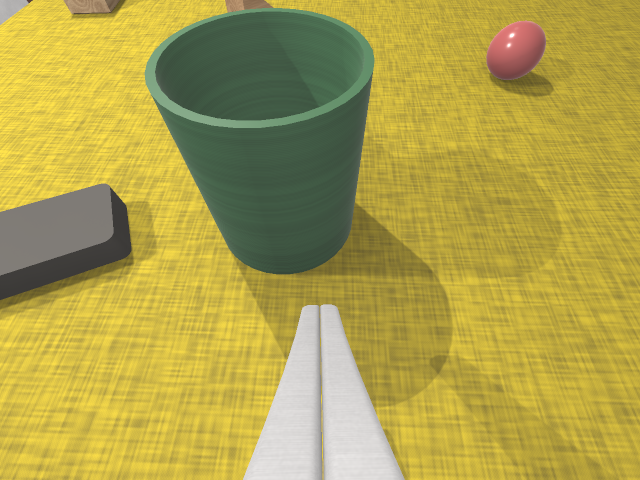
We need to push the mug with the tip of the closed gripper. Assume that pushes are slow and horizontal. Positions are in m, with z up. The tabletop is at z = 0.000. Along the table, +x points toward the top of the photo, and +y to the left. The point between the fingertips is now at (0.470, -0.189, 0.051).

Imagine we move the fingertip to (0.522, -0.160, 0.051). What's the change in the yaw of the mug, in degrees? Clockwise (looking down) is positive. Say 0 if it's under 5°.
8
